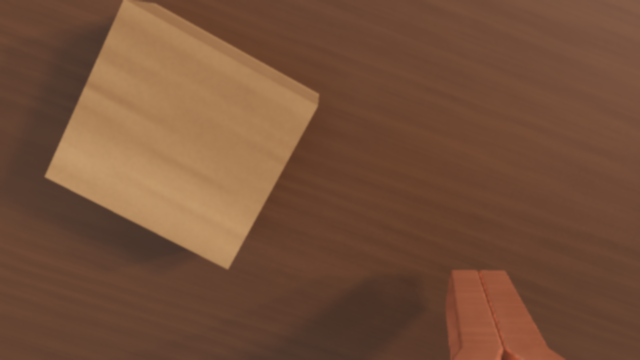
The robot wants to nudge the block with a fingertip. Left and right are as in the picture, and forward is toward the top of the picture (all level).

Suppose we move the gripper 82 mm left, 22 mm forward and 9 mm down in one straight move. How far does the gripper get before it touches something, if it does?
About 39 mm
